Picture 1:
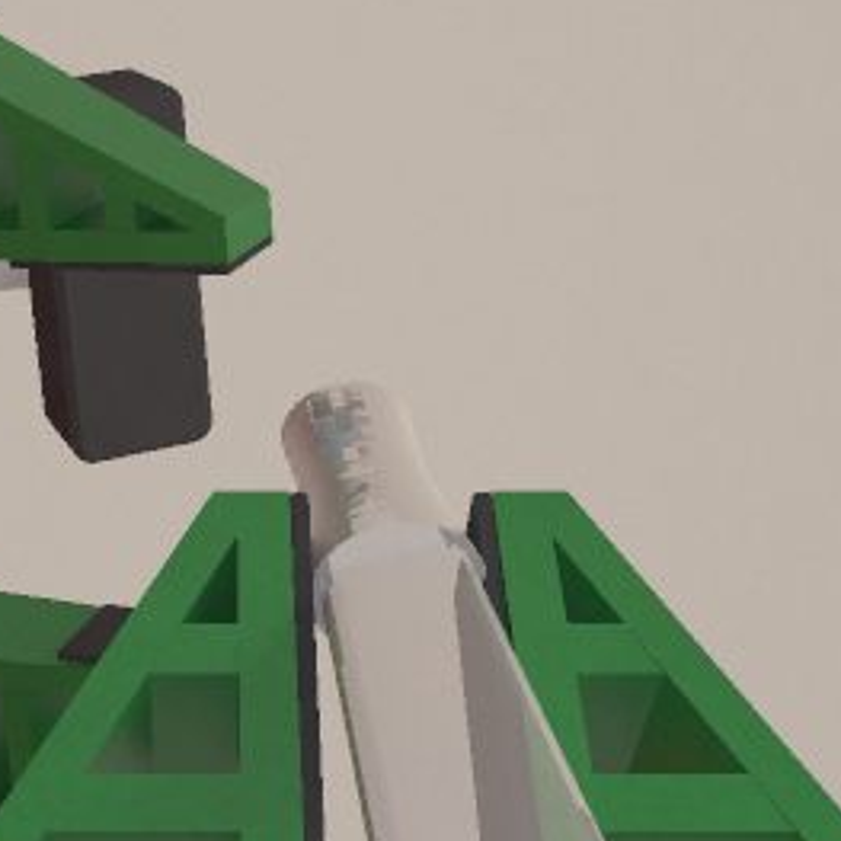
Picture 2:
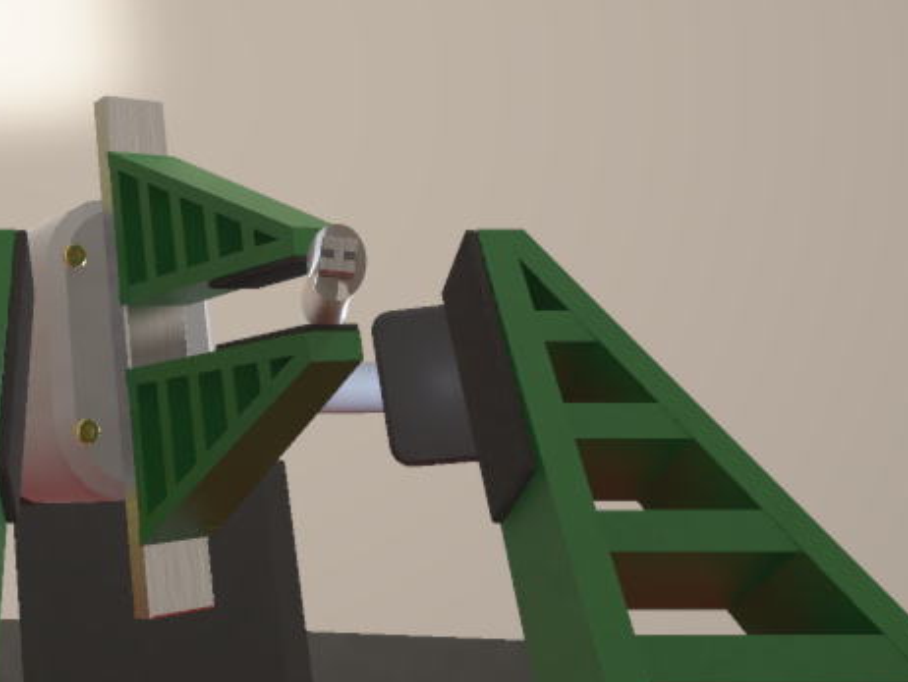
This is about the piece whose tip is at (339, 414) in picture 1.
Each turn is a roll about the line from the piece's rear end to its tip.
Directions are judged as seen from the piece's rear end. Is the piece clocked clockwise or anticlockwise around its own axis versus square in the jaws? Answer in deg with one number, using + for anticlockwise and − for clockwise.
13
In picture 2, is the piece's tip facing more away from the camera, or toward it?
toward
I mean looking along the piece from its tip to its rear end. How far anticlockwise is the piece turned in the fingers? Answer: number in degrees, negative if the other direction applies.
-13
